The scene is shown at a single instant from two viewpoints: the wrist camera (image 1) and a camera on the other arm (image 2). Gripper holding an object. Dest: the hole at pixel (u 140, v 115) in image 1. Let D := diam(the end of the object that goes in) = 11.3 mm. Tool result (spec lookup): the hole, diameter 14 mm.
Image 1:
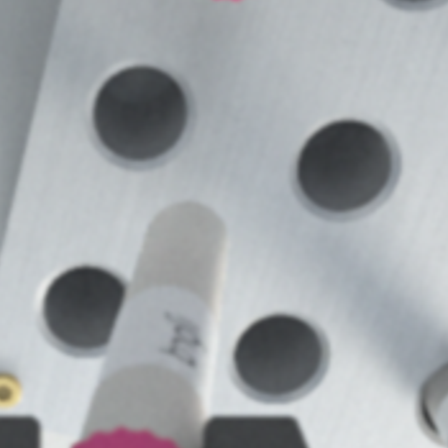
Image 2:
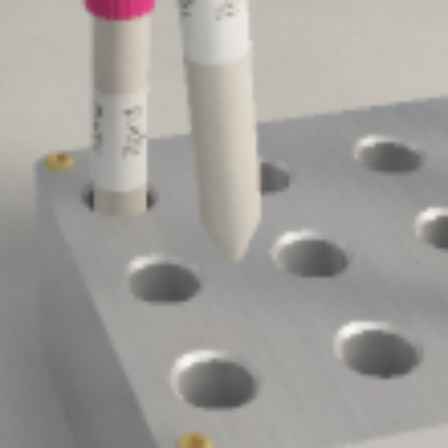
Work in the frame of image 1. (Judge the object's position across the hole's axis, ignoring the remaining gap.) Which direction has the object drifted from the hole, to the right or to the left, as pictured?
It has drifted to the right.
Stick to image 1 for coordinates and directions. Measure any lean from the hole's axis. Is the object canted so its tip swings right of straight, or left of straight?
Right
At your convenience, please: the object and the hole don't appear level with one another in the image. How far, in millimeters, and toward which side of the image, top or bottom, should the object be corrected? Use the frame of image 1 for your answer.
Toward the top, 12.6 mm
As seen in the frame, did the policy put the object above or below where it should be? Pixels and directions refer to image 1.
Below
